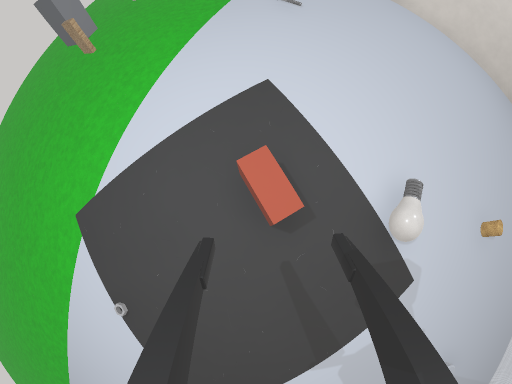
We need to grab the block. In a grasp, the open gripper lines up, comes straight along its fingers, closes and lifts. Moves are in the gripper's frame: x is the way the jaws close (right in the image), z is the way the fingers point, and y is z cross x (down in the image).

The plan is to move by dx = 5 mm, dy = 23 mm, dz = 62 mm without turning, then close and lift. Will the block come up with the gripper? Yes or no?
No

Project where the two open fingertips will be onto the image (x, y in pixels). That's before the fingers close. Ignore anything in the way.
(235, 220) and (310, 218)

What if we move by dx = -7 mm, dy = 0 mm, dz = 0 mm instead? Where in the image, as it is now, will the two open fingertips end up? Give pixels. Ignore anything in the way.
(203, 243) and (320, 240)

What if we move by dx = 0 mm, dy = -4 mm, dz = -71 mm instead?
(182, 371) and (390, 351)
